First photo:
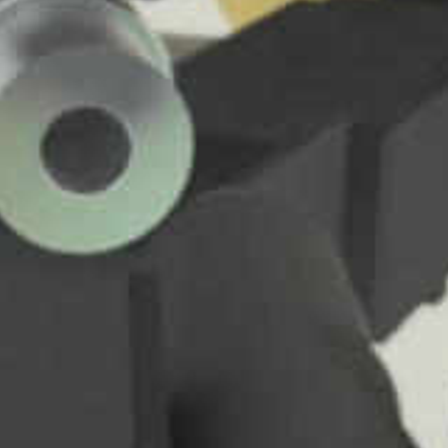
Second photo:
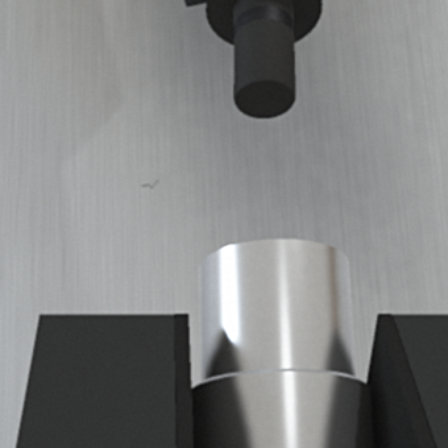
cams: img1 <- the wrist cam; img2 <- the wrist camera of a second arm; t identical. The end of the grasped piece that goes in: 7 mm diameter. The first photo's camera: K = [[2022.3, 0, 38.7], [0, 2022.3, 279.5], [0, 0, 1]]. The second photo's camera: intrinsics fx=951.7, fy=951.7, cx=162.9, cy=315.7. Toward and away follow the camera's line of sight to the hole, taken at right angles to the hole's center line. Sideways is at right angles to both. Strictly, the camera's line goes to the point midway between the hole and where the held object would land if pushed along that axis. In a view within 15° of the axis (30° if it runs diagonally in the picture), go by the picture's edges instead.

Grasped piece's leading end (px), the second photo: [264, 100]
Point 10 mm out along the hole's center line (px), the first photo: [108, 191]
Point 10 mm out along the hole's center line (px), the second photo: [270, 186]
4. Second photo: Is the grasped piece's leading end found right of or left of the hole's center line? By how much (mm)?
Left, 0.3 mm
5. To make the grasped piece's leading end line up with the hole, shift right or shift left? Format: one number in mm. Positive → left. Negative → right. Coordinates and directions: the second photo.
-0.3
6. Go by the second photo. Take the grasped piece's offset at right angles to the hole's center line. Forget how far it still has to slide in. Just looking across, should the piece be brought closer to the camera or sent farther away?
farther away
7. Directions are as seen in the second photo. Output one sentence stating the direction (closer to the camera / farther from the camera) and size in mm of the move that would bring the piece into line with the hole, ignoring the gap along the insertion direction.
Move it 7.2 mm farther from the camera.
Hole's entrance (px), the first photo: [86, 151]
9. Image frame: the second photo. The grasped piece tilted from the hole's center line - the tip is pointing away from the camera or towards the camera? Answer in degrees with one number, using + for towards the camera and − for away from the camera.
+9
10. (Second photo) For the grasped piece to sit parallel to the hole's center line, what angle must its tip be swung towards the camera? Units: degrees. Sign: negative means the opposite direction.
-9
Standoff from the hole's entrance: 17.2 mm
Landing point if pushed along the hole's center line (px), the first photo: [176, 161]
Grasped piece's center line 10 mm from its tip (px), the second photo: [263, 31]
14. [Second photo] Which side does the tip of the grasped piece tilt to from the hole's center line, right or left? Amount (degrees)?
Left, 1°
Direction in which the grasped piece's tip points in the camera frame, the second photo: [-0.04, 0.90, -0.44]
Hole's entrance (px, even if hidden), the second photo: [273, 267]
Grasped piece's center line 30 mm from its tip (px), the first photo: [264, 392]
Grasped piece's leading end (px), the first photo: [225, 234]
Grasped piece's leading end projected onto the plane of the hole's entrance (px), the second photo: [269, 243]
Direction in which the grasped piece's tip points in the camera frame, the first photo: [0.01, -0.32, 0.95]
